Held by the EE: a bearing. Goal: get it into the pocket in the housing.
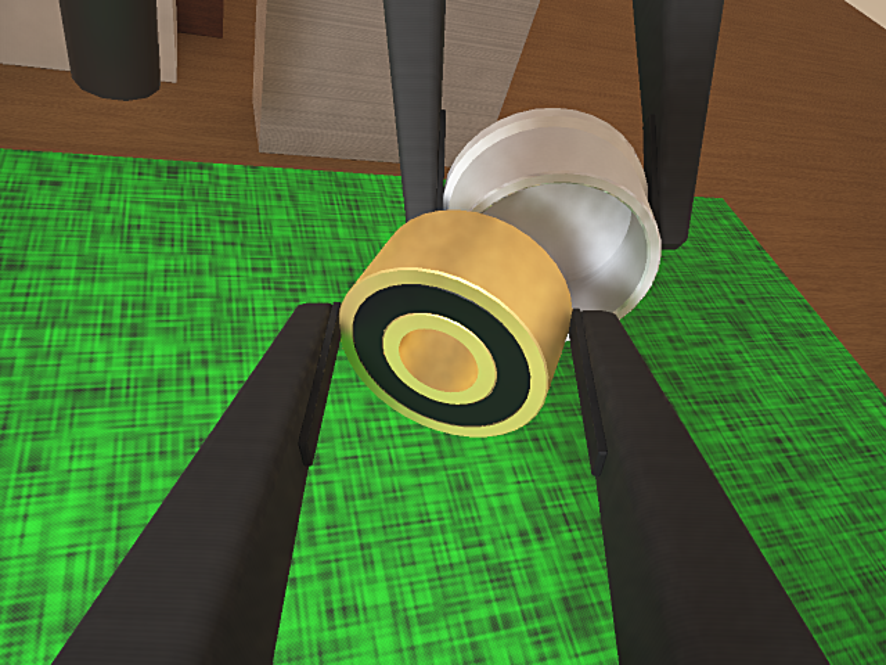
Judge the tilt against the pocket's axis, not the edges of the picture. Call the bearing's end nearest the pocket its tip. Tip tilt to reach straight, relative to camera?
3° toward the camera.

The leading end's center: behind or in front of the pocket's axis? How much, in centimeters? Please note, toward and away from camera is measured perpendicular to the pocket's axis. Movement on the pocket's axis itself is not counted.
In front, 0.54 cm

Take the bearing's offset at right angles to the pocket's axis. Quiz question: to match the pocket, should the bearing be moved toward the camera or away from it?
Away from it

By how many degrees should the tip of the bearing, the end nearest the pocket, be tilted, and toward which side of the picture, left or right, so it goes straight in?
19° to the left

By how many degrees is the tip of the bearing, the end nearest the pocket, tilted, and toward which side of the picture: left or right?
19° to the right

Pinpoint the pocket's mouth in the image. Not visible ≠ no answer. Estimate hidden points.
(551, 268)

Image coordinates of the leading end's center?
(471, 299)

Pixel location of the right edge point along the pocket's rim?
(647, 259)

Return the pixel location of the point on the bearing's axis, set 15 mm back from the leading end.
(443, 350)

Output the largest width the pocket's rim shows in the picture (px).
191 px

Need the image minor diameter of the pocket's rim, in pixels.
149 px

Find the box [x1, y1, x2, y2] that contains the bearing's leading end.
[380, 210, 572, 373]

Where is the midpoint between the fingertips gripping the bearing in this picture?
(455, 316)

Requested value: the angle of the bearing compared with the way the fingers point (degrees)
19°

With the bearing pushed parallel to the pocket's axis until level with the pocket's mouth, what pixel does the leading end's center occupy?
(472, 254)

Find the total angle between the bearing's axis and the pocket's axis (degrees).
19°
